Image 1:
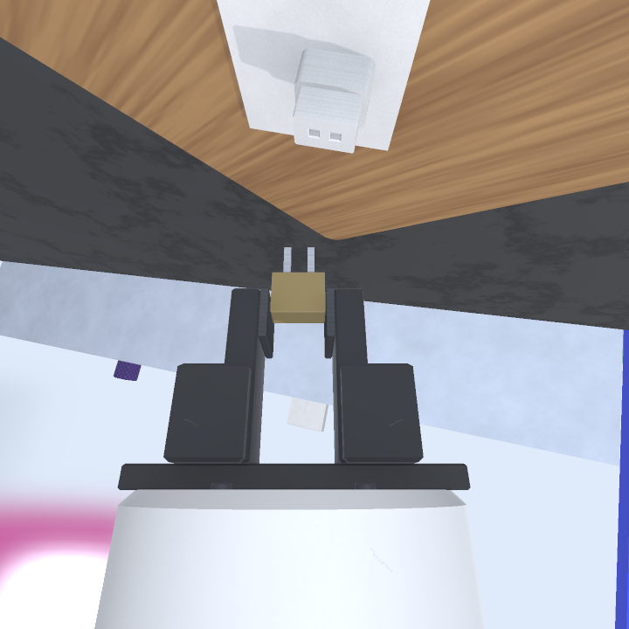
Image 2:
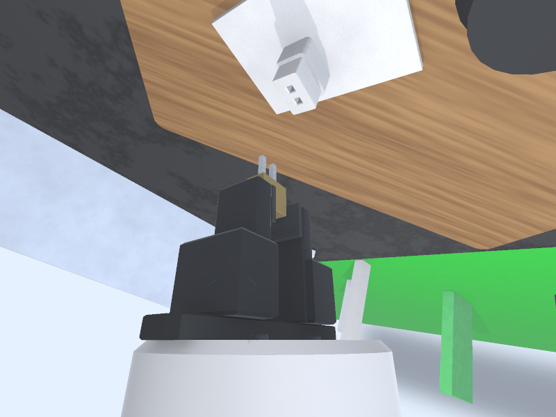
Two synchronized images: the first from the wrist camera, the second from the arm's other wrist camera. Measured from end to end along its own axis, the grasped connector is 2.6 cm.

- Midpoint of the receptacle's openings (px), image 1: (324, 135)
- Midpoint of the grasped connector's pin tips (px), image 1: (299, 249)
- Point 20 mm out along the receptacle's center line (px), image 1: (313, 183)
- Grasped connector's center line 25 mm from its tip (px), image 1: (298, 314)
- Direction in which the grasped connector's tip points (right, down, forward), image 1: [0.00, -0.91, 0.43]
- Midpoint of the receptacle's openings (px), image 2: (294, 95)
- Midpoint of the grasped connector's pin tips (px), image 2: (267, 161)
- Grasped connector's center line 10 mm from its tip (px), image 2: (267, 179)
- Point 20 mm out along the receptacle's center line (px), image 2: (283, 122)
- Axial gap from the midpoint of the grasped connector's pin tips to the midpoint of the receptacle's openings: 45.4 mm
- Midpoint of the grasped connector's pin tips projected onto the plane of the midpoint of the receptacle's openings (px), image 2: (293, 95)
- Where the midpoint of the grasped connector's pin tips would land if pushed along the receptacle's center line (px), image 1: (324, 135)

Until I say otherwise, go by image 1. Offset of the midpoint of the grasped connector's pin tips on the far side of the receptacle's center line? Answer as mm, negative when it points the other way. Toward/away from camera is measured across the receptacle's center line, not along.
+0.2

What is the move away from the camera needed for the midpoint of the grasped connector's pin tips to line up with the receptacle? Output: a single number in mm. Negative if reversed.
-0.2

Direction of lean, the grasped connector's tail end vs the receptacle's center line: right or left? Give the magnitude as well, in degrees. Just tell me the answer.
Right, 9.5°

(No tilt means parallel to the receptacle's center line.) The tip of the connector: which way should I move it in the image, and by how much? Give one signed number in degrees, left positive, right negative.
-9.5°

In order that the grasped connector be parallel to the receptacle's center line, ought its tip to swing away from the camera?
No

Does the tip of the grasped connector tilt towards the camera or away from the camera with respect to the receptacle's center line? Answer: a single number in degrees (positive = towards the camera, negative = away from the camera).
-14.5
